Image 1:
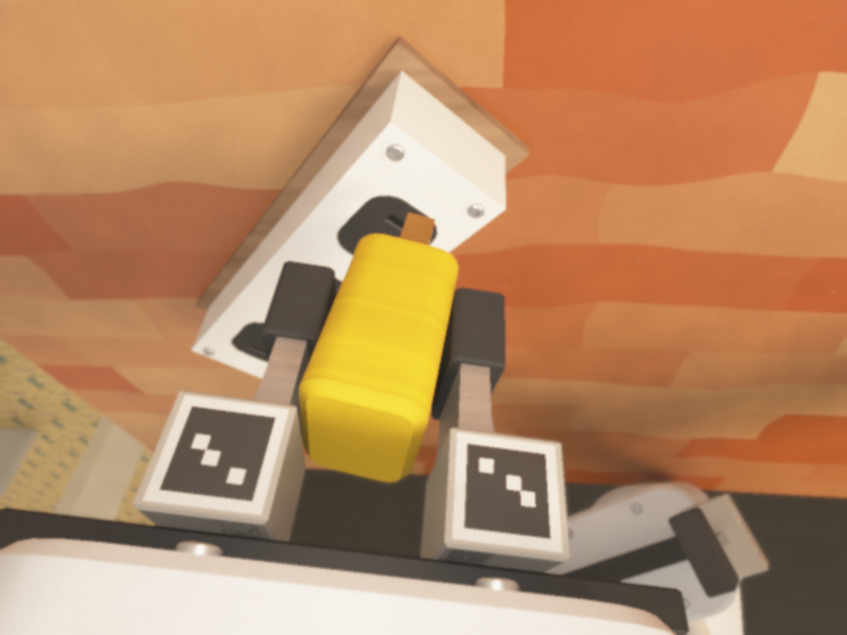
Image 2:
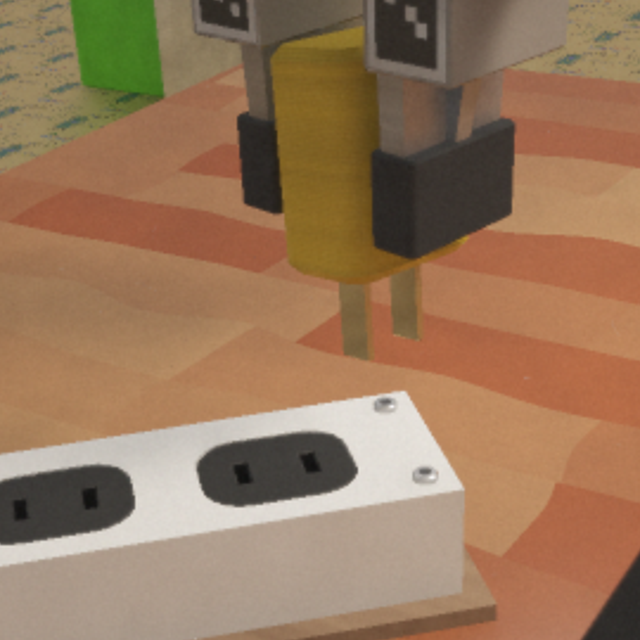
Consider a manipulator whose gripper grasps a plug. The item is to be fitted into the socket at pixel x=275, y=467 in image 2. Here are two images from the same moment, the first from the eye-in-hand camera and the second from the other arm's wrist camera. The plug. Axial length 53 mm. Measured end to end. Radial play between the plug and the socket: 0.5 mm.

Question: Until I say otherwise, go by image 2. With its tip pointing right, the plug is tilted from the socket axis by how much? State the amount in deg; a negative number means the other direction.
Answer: 1
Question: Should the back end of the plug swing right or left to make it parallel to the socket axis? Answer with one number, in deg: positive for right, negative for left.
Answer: 1
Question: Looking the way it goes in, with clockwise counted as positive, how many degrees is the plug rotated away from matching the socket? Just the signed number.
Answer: -31
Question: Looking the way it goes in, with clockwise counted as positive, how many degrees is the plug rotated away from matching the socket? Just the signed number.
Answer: -31
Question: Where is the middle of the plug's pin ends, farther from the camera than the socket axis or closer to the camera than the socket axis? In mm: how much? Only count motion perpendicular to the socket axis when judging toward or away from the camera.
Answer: farther, 7.8 mm
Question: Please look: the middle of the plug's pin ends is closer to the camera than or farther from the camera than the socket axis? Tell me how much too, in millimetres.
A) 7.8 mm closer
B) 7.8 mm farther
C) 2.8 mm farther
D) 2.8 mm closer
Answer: B
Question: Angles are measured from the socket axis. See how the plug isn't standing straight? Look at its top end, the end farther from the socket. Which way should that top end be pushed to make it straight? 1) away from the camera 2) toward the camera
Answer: 2
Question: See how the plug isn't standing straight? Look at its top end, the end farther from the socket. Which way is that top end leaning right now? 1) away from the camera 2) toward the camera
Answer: 1
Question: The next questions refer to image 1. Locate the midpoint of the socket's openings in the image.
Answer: (386, 236)
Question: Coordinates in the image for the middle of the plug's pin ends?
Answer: (417, 238)
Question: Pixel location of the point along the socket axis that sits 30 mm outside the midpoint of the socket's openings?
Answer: (370, 320)
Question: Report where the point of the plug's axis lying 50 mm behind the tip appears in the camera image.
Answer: (362, 426)
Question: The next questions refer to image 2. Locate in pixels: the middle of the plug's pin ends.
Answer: (383, 347)
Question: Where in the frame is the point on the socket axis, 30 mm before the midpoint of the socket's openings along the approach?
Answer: (264, 318)
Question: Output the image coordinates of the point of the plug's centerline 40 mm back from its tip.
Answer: (371, 119)
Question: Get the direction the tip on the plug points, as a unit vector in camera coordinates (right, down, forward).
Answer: [0.10, 0.89, 0.45]
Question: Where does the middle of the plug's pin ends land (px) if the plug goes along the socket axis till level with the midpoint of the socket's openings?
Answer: (385, 439)
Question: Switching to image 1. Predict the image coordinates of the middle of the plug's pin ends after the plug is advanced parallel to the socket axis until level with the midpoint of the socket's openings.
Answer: (424, 185)
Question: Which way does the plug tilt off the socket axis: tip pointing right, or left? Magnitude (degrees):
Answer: right, 6 degrees
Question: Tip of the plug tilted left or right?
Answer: Right
